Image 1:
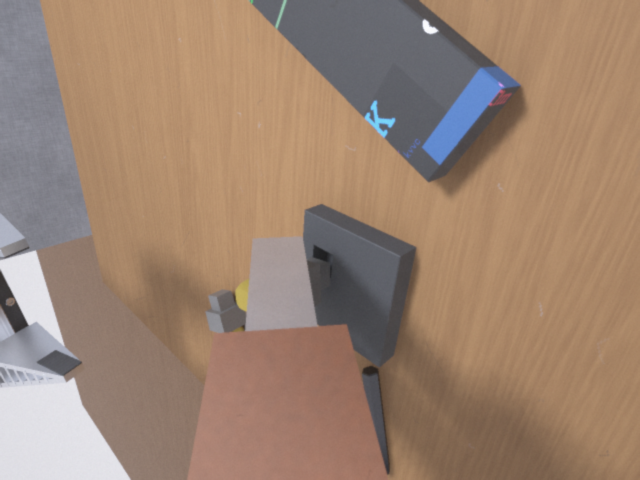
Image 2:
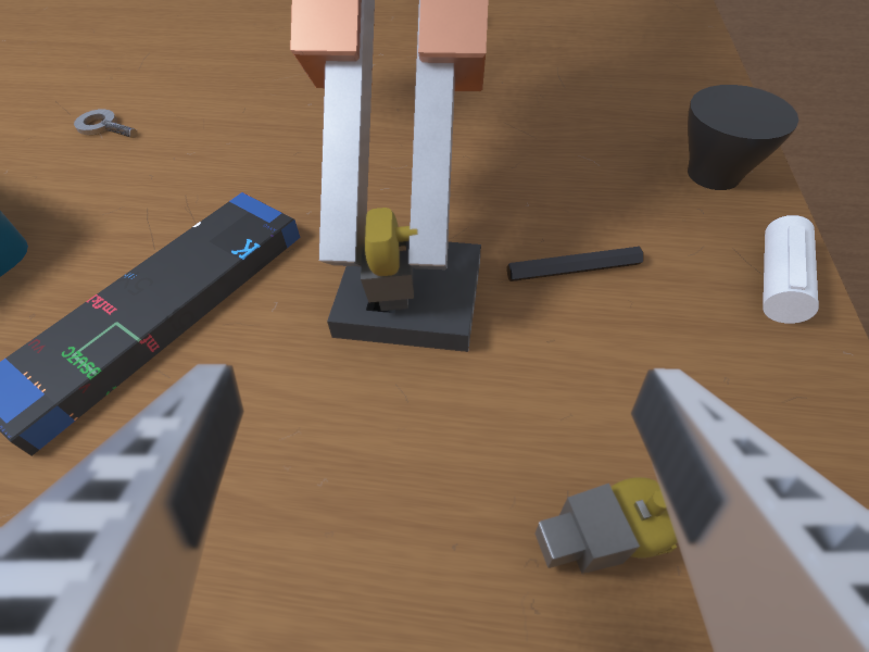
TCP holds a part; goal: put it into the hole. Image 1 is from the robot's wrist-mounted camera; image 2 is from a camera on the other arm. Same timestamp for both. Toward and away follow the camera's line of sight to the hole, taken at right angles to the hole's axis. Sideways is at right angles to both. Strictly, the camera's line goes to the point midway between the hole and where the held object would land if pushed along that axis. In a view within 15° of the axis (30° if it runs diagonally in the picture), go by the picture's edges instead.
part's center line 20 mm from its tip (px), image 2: x=387, y=266
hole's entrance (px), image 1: x=322, y=261
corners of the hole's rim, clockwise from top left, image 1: x=313, y=244, x=333, y=254, x=330, y=277, x=311, y=266
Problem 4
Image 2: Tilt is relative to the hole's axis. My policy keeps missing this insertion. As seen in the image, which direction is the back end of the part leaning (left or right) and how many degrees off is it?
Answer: Left, 3 degrees
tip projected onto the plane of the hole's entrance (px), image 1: x=322, y=270
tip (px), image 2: x=394, y=300
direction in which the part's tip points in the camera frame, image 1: [0.68, -0.26, 0.69]
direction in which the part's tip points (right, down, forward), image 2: [0.08, 0.62, 0.78]
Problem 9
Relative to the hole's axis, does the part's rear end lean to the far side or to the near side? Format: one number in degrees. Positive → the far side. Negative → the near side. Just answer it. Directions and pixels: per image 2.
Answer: 1
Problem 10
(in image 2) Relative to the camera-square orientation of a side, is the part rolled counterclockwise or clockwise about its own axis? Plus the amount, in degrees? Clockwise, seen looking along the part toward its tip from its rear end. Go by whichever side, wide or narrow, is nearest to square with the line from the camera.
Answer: clockwise, 9°
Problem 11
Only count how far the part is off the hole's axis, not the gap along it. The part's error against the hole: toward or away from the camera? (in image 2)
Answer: Toward
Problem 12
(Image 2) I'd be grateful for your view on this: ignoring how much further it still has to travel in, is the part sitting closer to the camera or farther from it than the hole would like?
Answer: closer
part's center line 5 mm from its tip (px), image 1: x=313, y=274
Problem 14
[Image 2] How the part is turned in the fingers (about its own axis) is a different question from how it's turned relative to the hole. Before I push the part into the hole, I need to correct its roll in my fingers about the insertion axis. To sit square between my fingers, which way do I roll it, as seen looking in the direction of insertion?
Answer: Clockwise
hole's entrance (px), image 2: x=383, y=300
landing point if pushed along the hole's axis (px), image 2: x=394, y=300
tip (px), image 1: x=321, y=270
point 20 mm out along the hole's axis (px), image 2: x=377, y=267
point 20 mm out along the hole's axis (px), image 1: x=289, y=277
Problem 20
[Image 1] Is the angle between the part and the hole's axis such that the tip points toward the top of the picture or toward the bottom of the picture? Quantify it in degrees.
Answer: down, 2°
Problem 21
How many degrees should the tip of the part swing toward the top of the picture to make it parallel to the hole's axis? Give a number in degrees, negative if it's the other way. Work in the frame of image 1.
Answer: 2
